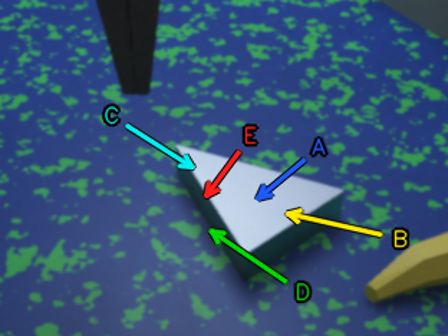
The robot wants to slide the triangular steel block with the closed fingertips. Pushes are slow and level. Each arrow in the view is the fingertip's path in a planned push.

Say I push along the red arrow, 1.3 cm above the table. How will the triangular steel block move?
It slides, and turns counterclockwise by about 35° (seen from above).
